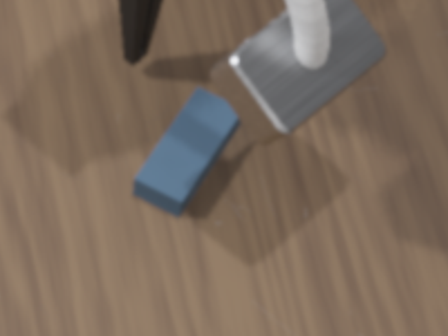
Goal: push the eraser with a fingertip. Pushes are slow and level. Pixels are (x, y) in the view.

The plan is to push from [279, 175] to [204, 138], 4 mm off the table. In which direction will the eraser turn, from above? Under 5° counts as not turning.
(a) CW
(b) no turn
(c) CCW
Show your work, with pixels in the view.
In the view, it goes mostly left.
The center of mass is at [188, 151].
The push's line passes above the center of mass.
Pushing left, above the center of mass, turns it counterclockwise.
Answer: c
